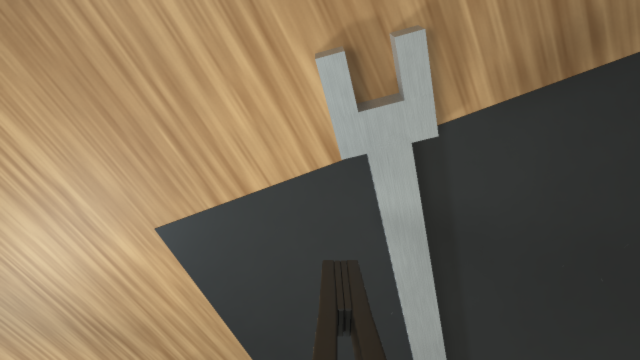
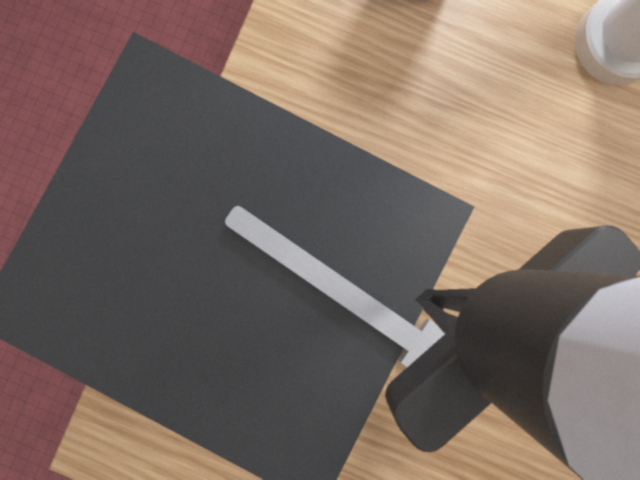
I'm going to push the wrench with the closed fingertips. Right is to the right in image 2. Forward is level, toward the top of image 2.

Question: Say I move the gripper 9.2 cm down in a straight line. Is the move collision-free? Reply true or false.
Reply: false
